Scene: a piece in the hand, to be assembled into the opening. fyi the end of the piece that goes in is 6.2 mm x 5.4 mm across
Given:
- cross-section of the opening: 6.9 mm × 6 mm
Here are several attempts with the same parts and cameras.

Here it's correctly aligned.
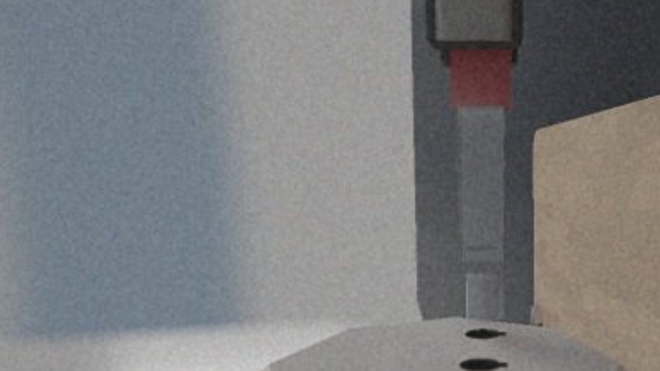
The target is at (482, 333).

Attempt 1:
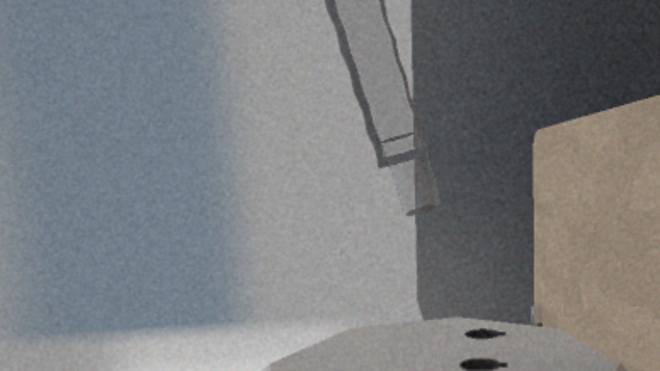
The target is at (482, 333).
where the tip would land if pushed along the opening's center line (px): (423, 334)

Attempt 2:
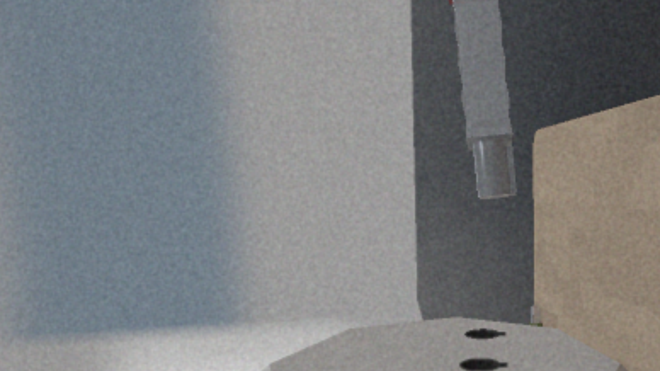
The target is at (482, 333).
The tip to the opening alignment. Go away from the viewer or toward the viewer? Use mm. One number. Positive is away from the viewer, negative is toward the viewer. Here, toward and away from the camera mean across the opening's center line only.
-1.9
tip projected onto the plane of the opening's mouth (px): (495, 330)

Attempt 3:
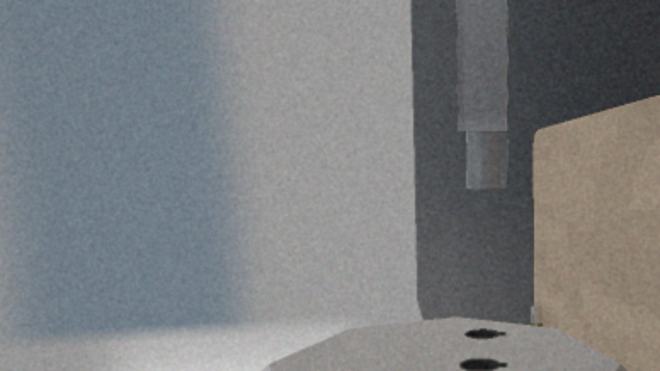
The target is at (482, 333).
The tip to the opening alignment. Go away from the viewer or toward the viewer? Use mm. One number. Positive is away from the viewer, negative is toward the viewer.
+1.2
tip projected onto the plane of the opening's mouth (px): (484, 336)

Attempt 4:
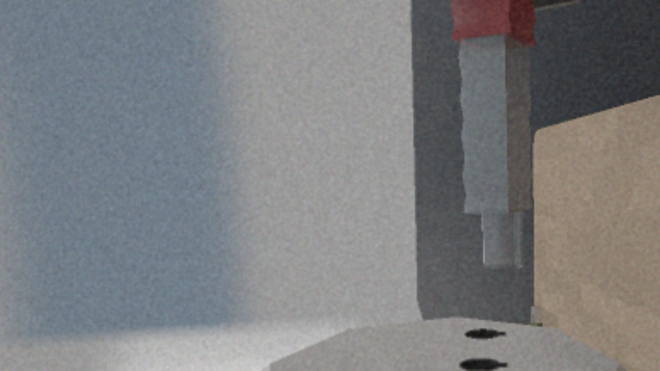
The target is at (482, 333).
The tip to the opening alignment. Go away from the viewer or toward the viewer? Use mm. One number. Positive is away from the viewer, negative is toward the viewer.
+2.7
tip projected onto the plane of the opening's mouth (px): (500, 338)
